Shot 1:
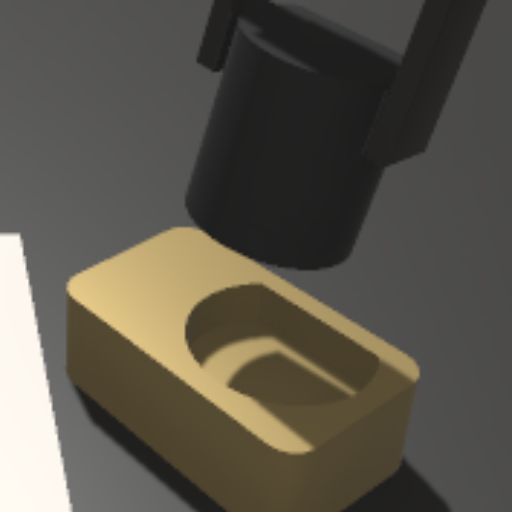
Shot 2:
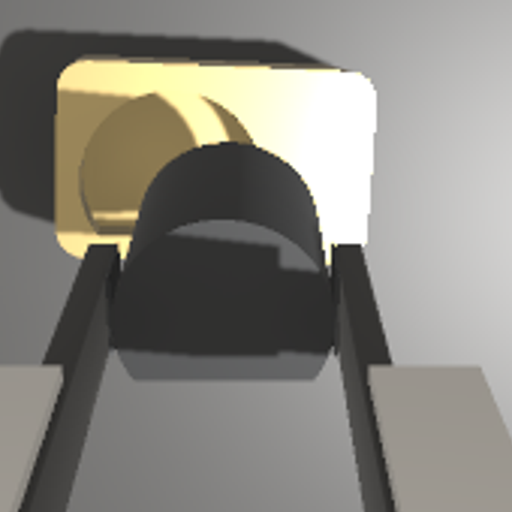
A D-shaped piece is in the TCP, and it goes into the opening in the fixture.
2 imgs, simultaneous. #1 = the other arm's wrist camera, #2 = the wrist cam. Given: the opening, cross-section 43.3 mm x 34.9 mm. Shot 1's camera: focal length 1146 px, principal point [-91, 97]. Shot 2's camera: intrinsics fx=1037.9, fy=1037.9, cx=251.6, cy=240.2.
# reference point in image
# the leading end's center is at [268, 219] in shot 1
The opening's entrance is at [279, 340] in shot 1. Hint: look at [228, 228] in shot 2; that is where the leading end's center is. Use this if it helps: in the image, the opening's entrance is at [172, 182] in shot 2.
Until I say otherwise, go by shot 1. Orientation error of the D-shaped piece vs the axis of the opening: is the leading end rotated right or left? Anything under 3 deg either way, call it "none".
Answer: Left

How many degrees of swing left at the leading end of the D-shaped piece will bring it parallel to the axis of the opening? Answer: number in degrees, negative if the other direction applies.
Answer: -10

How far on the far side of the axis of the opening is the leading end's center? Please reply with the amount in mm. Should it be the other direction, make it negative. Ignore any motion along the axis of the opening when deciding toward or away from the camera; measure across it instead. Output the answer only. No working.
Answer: 11.1

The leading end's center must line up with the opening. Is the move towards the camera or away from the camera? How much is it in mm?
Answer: 11.1 mm towards

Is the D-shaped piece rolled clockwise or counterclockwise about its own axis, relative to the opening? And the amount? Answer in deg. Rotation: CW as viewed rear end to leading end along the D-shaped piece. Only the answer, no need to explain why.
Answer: 3 deg counterclockwise

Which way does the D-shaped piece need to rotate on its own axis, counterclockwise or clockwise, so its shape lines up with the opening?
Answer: Clockwise

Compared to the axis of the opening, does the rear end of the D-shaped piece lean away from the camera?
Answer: Yes

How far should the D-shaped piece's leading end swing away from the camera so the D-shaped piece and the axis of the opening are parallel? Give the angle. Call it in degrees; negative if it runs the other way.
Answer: 4

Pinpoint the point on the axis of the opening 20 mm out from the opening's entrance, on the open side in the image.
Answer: [289, 271]

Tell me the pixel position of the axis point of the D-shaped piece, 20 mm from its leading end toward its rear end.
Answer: [293, 146]

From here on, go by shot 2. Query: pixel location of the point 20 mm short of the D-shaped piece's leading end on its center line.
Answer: [226, 265]

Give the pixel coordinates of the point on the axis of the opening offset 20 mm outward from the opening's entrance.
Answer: [175, 198]

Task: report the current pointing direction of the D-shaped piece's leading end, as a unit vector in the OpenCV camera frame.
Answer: [0.00, -0.37, 0.93]

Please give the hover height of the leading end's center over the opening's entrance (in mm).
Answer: 25.8

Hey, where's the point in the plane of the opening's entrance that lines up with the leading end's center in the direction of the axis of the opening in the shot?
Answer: [219, 206]

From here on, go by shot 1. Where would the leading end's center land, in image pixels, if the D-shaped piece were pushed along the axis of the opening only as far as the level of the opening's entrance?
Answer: [257, 307]

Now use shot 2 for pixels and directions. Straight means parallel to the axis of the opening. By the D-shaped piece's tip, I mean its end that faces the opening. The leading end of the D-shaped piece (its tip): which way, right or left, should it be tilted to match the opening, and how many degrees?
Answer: Left, 6°

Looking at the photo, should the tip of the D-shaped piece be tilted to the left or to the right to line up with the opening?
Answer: To the left.
